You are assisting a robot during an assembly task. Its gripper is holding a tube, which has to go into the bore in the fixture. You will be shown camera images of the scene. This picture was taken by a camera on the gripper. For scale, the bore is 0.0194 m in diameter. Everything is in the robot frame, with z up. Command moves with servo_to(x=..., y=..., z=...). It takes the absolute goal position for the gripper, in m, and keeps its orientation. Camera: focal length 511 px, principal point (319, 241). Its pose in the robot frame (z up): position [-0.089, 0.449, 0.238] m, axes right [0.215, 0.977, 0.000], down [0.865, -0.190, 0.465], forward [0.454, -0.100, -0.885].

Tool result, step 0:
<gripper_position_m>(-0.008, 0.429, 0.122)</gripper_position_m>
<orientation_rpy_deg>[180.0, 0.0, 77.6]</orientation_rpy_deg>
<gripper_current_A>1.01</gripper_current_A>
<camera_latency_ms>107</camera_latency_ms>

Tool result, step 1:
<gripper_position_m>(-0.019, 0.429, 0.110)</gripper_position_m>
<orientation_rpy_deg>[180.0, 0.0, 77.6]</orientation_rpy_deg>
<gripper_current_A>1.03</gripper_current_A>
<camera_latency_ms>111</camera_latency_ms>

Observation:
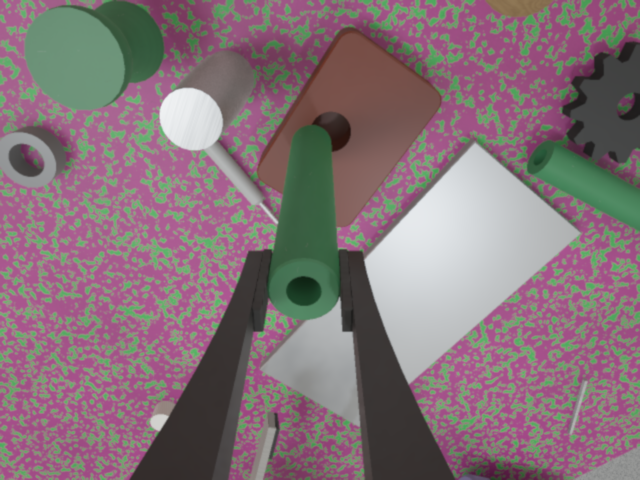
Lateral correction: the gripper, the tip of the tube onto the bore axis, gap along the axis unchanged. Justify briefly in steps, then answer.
Now at (-0.019, 0.429, 0.110)
Move by (-0.004, 0.010, 0.000)
x: -0.019 - 0.004 = -0.023
y: 0.429 + 0.010 = 0.439
z: 0.110 + 0.000 = 0.110
Final answer: servo_to(x=-0.023, y=0.439, z=0.110)

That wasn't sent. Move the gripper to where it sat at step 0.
servo_to(x=-0.008, y=0.429, z=0.122)

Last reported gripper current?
1.03 A
